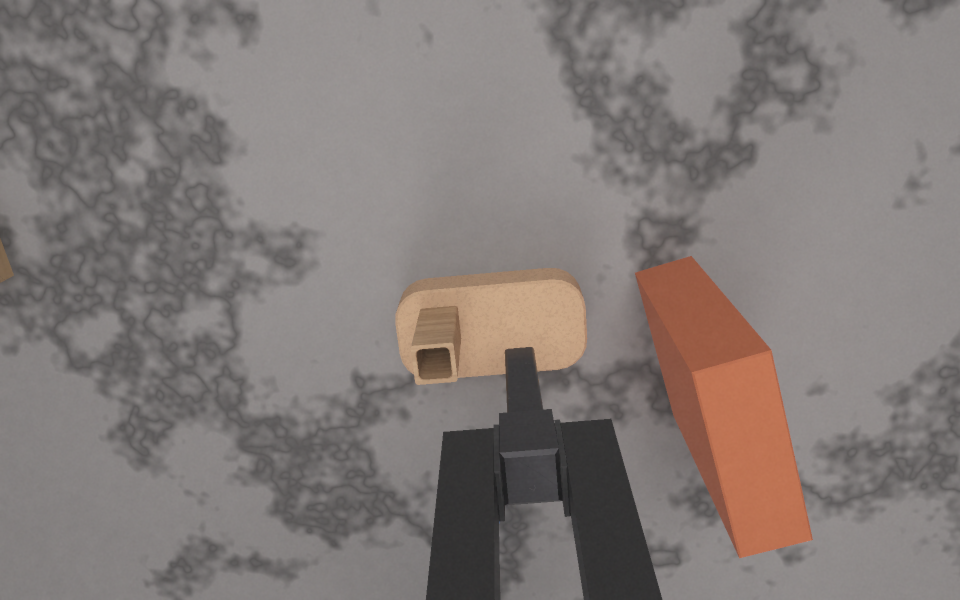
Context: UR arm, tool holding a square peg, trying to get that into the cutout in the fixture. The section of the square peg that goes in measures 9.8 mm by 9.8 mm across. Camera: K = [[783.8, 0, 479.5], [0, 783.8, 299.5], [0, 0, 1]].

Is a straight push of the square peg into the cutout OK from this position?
Not yet. Swing the square peg's tail end 4° to the far side, pivoting on its tip. Move the square peg 0.0286 m left and 0.0028 m to the far side. Then guide it straight in.
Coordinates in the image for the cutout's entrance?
(434,363)
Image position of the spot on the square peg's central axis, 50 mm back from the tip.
(526,424)
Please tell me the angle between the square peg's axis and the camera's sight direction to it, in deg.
20°
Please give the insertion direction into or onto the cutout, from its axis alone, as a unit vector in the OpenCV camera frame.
[0.01, -0.34, 0.94]
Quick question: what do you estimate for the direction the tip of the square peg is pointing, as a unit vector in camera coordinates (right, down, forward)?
[0.02, -0.26, 0.96]
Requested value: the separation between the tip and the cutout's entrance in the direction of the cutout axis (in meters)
0.0016 m
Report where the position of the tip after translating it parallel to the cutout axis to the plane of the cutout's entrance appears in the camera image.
(520,359)
